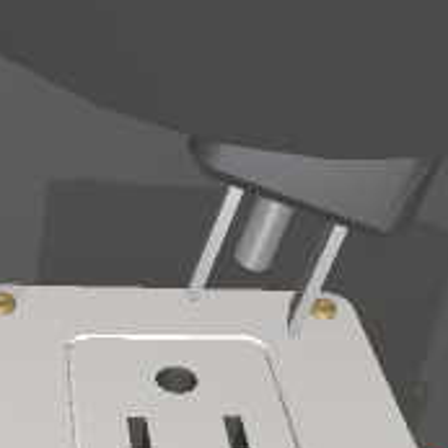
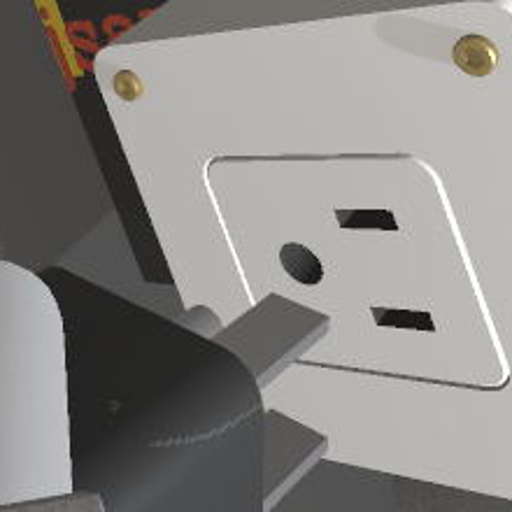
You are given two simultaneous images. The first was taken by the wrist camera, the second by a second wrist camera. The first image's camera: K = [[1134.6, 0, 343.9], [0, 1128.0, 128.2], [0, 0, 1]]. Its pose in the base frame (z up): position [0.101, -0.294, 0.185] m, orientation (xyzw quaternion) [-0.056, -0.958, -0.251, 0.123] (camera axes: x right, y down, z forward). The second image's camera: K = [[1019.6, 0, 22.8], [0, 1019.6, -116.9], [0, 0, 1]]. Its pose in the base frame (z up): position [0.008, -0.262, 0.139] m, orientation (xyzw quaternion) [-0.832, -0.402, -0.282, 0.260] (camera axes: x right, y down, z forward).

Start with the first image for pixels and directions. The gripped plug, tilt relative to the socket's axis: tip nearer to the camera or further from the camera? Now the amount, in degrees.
4 deg nearer
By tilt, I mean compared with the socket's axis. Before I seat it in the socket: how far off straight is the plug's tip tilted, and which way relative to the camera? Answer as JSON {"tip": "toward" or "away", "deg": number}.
{"tip": "toward", "deg": 4}
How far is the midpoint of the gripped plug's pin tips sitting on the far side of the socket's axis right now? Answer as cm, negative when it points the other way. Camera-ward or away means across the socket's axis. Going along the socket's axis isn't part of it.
0.0
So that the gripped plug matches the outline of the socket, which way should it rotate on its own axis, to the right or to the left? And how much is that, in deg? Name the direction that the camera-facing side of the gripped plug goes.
17 deg right
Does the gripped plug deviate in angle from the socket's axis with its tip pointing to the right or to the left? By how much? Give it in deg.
10 deg left
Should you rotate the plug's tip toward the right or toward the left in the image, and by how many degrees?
Toward the right, 10°
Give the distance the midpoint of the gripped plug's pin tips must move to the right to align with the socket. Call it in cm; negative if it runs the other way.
-0.5
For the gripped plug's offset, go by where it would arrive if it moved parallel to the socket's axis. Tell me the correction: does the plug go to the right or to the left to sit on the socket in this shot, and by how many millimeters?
To the left, 5 millimeters
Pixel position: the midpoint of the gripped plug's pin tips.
(246, 284)
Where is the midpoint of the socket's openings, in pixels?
(182, 408)
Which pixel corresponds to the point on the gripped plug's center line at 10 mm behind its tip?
(275, 218)
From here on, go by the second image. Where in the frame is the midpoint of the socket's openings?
(343, 266)
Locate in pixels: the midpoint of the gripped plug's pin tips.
(256, 347)
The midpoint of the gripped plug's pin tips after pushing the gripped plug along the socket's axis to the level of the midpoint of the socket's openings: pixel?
(344, 232)
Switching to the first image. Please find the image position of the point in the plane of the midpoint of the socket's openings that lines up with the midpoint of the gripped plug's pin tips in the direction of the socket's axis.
(218, 417)
